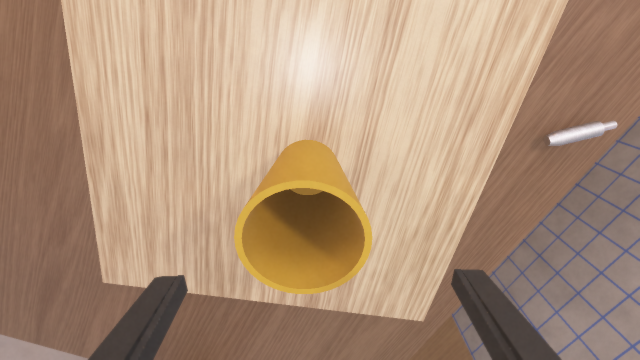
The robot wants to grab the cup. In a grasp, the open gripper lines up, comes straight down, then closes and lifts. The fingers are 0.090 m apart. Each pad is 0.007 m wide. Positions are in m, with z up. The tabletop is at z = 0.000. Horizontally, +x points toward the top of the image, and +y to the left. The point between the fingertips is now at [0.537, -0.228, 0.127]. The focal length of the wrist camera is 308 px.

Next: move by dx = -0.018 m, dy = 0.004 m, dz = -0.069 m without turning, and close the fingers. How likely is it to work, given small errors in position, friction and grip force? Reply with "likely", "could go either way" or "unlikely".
likely

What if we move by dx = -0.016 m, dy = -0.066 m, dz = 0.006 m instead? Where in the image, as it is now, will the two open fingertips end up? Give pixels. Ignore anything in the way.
[381, 327] and [639, 321]
